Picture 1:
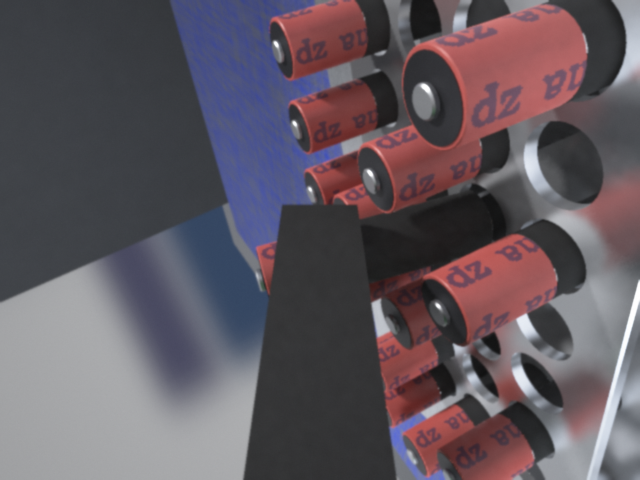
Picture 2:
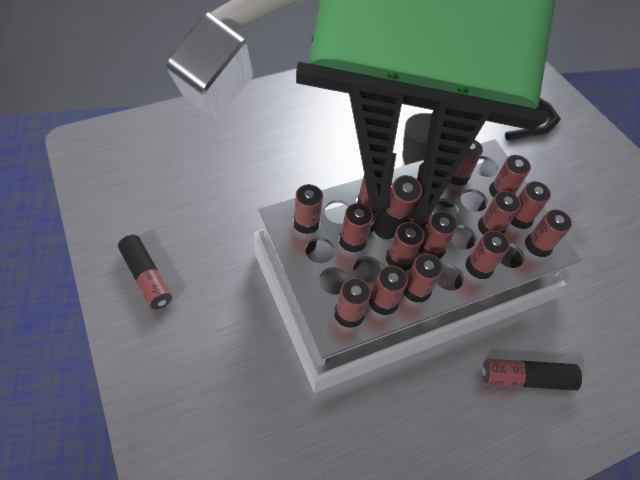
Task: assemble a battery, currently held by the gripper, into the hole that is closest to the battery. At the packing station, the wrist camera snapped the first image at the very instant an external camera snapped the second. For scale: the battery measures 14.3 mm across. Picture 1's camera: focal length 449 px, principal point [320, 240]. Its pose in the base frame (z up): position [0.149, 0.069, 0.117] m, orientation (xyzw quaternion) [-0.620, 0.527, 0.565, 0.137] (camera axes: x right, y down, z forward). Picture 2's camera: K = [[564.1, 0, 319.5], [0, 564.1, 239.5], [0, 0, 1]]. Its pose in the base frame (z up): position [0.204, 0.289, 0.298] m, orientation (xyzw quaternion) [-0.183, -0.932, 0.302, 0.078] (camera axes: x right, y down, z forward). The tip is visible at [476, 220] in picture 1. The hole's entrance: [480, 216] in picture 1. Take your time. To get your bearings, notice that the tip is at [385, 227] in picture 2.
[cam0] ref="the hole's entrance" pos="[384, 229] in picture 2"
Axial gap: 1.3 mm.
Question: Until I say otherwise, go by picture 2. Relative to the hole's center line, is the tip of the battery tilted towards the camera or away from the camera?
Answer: away
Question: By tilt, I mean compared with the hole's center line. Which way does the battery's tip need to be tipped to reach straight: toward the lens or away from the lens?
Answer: Toward the lens, by 9°.
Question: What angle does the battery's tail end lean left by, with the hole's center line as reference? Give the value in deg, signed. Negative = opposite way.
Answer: -4
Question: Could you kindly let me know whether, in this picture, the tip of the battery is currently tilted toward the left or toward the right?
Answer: The tip is tilted toward the left.
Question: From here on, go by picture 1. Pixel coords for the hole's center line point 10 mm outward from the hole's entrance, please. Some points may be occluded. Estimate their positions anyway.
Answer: [444, 232]
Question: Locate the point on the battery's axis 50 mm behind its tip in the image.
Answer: [263, 279]
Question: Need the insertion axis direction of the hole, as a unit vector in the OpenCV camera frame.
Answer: [0.89, -0.38, 0.24]
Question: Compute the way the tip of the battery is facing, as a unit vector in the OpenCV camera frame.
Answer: [0.96, -0.26, 0.13]
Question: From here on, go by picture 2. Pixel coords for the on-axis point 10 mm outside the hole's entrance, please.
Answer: [387, 219]
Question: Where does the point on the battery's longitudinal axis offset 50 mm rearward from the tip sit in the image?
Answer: [407, 188]
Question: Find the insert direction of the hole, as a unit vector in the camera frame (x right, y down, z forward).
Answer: [-0.08, 0.51, 0.86]
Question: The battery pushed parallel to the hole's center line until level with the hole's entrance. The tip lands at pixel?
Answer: [385, 228]
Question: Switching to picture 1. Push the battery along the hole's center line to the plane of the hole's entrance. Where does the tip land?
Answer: [481, 218]
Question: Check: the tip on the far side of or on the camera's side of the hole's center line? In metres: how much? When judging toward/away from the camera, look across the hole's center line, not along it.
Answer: 0.000 m
